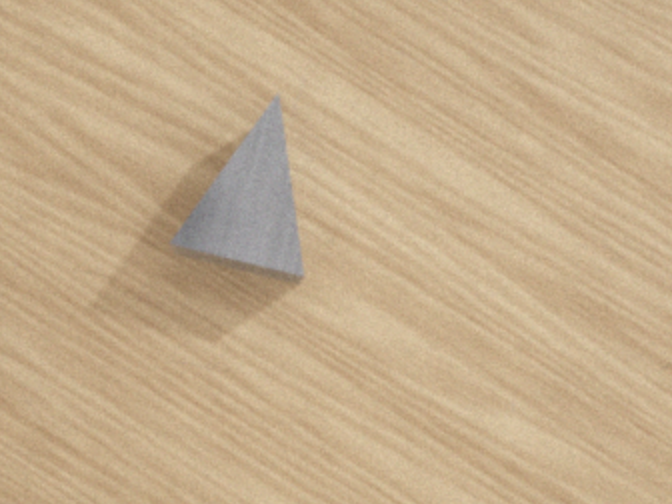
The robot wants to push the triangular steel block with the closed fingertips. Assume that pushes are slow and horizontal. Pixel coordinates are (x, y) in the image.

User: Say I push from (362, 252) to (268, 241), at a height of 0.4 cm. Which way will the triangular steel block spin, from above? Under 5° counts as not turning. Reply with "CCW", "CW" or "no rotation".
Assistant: CW
